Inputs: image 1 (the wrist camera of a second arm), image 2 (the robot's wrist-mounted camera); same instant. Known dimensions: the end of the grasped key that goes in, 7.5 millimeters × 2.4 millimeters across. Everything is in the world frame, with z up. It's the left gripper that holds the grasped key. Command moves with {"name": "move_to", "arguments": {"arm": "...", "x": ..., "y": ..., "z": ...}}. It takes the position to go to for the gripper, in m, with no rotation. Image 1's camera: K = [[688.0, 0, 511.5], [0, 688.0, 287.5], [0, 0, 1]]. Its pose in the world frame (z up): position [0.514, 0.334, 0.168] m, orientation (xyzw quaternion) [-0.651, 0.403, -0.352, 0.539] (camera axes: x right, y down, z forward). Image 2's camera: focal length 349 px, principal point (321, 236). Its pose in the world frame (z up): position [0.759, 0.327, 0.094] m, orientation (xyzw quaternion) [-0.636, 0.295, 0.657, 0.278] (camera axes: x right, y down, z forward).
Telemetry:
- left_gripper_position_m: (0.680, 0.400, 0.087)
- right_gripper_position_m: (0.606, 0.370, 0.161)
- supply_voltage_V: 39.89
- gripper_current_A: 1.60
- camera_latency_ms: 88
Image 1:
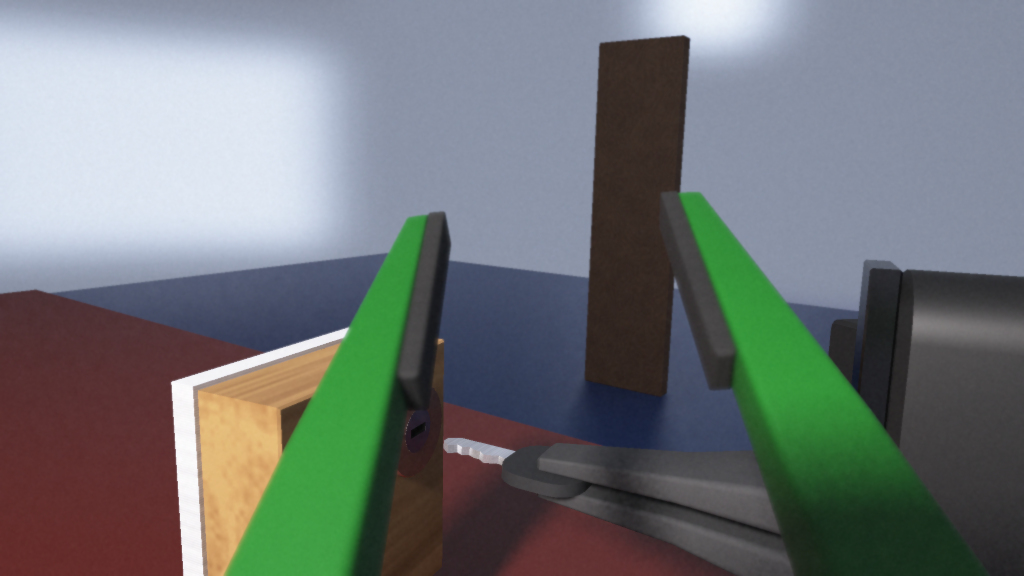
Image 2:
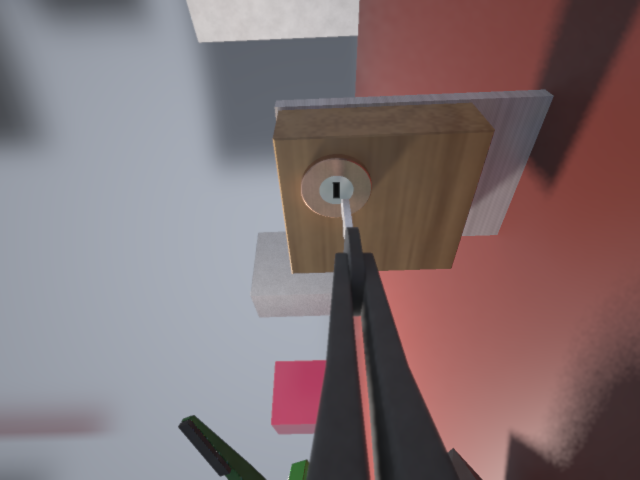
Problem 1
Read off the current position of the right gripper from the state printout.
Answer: (0.606, 0.370, 0.161)
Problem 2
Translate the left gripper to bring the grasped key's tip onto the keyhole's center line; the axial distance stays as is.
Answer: {"name": "move_to", "arguments": {"arm": "left", "x": 0.679, "y": 0.400, "z": 0.090}}
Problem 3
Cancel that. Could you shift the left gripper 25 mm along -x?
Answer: {"name": "move_to", "arguments": {"arm": "left", "x": 0.655, "y": 0.400, "z": 0.087}}
